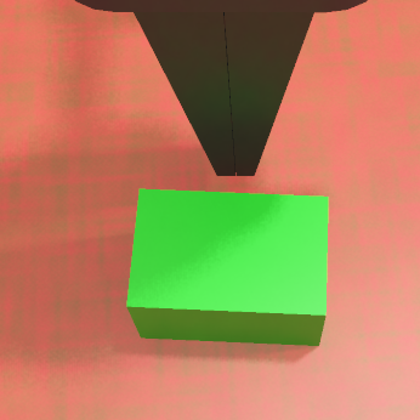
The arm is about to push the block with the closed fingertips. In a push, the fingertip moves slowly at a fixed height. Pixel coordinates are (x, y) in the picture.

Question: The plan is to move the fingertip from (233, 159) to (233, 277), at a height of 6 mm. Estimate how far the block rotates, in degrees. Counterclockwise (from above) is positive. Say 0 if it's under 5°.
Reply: 0
